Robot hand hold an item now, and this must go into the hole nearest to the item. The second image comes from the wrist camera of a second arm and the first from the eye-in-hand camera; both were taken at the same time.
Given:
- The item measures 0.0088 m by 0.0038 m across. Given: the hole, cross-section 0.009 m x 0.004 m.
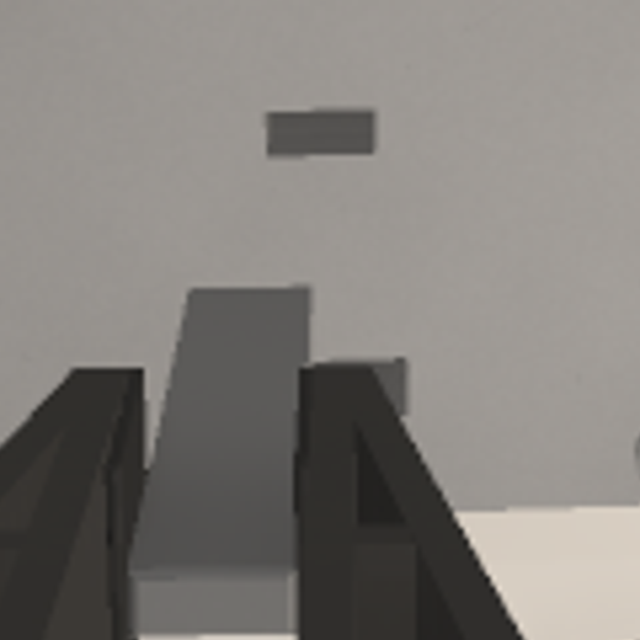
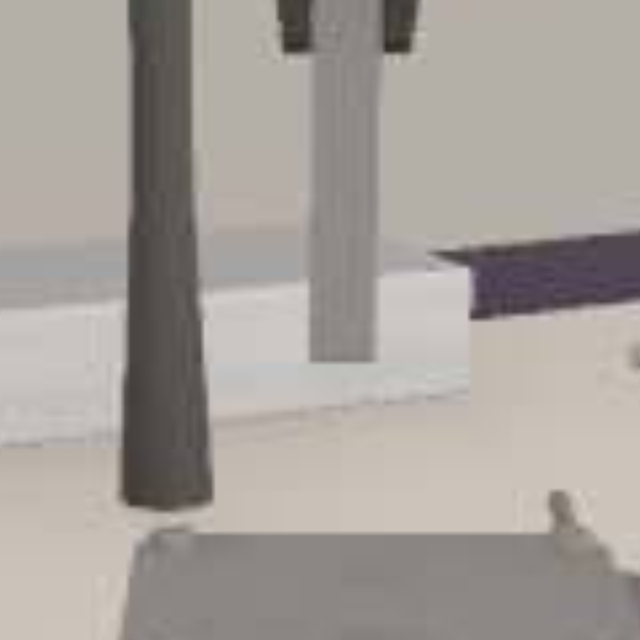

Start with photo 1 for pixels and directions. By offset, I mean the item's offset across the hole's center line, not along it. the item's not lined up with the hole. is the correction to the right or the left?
to the right

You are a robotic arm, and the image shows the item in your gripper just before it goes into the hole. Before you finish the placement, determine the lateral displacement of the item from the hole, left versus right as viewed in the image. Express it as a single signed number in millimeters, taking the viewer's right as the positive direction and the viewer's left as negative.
-4.8 mm

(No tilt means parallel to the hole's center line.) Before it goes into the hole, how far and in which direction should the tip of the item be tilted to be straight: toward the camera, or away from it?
11° toward the camera

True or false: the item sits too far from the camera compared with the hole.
True
